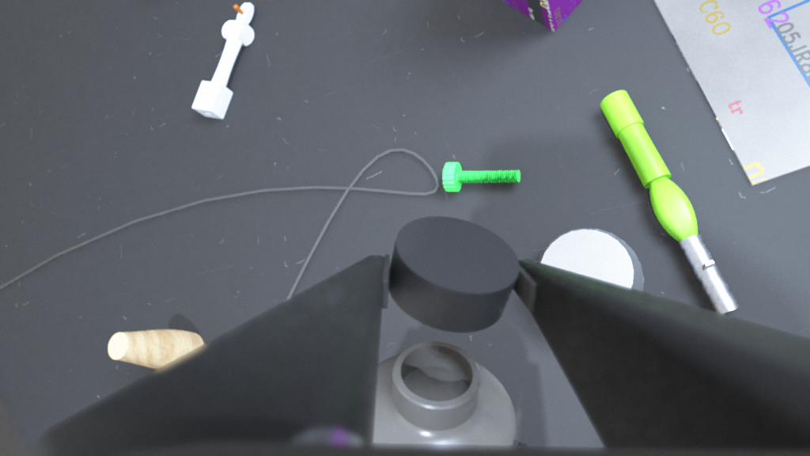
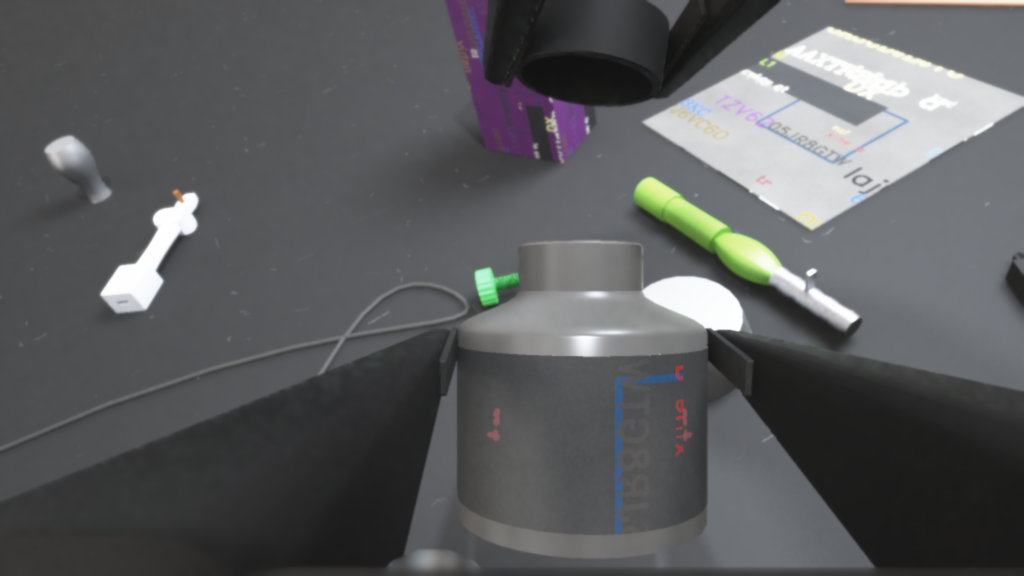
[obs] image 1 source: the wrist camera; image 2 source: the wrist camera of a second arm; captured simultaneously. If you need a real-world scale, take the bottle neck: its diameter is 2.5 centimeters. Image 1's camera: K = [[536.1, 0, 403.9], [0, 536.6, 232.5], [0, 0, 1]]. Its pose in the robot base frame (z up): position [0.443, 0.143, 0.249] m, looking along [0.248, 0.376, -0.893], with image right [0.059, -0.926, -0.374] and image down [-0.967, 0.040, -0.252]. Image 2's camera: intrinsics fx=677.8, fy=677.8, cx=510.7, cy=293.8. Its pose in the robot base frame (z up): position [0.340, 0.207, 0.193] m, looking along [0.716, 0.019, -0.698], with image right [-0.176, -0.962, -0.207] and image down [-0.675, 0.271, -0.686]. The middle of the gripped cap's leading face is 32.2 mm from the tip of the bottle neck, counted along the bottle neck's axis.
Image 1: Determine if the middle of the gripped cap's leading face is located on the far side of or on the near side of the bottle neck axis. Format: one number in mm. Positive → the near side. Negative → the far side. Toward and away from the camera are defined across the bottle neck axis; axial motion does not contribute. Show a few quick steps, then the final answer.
Image 1: leading end at (446, 290), bottle neck at (436, 371)
Image 2: leading end at (586, 82), bottle neck at (580, 244)
Let g be the gap along the axis, d the offset away from image 1's camera, and s the offset to the right in image 1
s ≈ 0.4 mm
In image 1 it looks 19.6 mm out along the axis: 0.67 g + 0.74 d = 19.6
In image 2 it looks 32.3 mm out along the axis: 1.0 g - 0.06 d - 0.02 s = 32.3
Solving: g = 32.2 mm, d = -2.6 mm
Answer: 2.6
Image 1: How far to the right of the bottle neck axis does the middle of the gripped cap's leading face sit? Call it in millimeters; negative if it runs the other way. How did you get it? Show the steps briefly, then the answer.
Leading end at (446, 290), bottle neck at (436, 371)
Gap along the axis ≈ 32.2 mm
Pushed straight on, it lands at (437, 379)
Its miss has a component of 1.5 px right
Scale that way ≈ 3.58 px/mm
Offset = 1.5 / 3.58 = 0.4 mm
Answer: 0.4
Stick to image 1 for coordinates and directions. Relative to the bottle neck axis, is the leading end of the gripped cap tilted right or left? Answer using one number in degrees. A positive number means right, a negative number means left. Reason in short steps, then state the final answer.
Leading end at (446, 290)
10 mm back along its center line: (455, 257)
If it were straight, that would be at (449, 257)
The difference has a component of 6.6 px right
At about 4.27 px/mm, that's 6.6 / 4.27 = 1.5 mm
Its back end leans asin(1.5 / 10) = 9° that way, so its leading end points left
Answer: -9
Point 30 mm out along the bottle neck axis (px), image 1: (444, 289)
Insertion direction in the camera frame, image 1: [-0.03, 0.83, 0.55]
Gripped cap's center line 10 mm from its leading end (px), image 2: (593, 33)
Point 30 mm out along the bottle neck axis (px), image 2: (580, 96)
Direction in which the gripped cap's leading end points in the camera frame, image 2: [-0.15, 0.99, -0.03]
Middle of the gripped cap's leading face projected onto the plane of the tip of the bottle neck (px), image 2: (585, 243)
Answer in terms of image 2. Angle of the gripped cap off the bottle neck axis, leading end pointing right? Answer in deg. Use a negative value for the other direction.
-8
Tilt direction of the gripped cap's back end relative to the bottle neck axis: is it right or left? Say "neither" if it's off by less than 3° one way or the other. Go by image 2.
Right
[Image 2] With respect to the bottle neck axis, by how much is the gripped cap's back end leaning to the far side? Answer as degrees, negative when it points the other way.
3
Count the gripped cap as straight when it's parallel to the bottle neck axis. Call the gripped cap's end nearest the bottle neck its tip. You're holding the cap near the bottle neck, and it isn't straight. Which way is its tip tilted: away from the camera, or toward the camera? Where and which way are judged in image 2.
toward
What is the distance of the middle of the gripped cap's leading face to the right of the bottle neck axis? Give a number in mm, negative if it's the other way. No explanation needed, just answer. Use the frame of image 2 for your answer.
1.2
